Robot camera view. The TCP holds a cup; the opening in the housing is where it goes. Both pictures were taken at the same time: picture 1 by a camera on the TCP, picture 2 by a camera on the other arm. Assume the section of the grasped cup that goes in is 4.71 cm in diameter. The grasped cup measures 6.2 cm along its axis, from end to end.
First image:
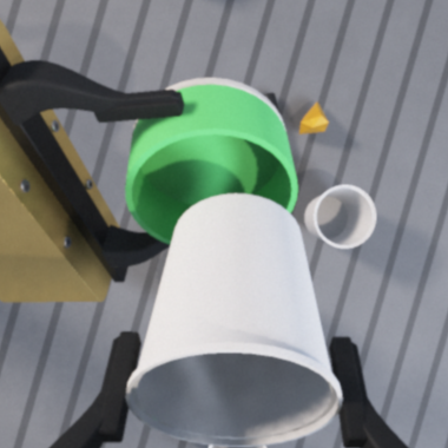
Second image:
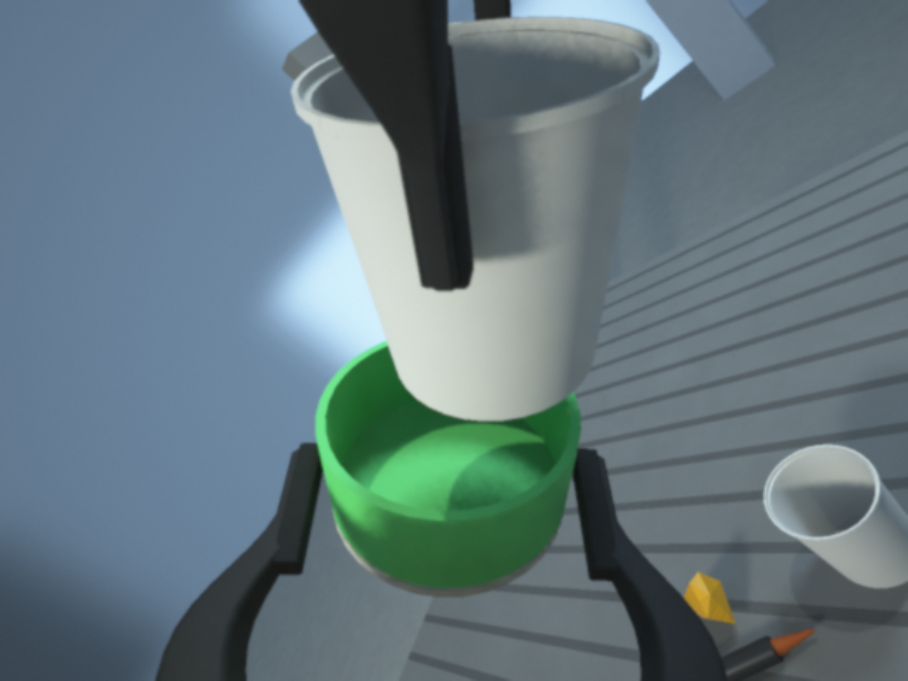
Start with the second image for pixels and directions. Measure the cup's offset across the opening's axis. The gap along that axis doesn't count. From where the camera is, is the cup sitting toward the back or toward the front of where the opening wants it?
back
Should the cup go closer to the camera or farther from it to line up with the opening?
Closer
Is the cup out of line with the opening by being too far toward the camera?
No
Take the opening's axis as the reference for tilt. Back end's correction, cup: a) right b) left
a
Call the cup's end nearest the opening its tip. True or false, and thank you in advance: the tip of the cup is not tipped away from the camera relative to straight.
False
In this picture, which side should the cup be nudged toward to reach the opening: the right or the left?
It should be nudged toward the left.
